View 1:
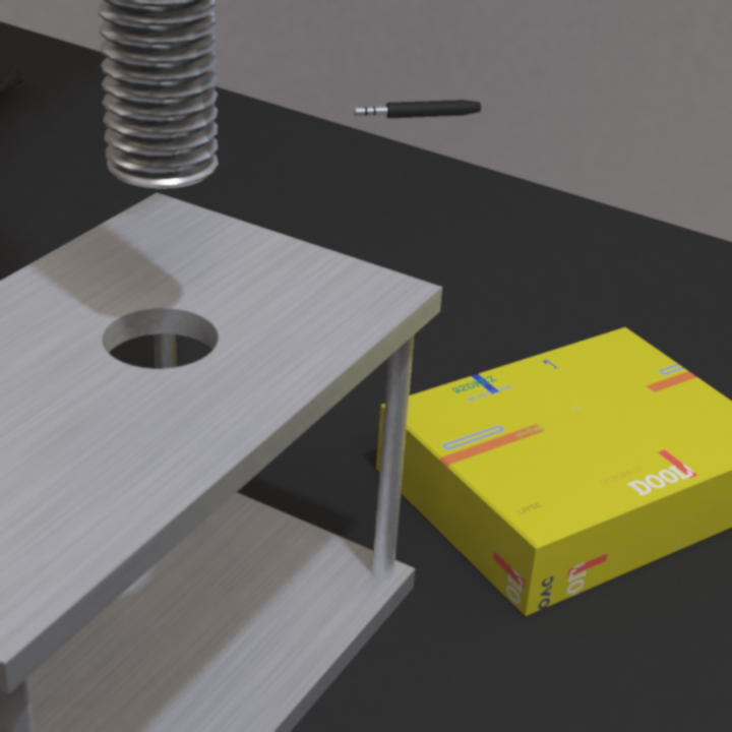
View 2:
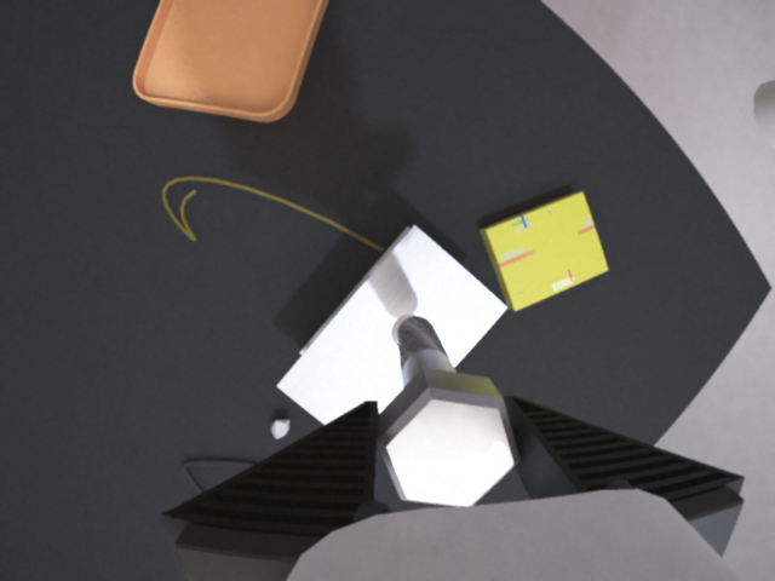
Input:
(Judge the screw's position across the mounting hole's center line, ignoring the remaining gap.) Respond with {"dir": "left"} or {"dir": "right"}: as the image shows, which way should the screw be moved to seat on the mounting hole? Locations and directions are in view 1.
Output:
{"dir": "left"}
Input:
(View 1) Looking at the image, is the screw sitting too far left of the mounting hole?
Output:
No
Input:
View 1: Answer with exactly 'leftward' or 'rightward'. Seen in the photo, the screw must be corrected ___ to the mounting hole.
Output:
leftward
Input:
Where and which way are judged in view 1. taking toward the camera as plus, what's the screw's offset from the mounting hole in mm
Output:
-6 mm
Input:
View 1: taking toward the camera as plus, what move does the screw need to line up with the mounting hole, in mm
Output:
+6 mm
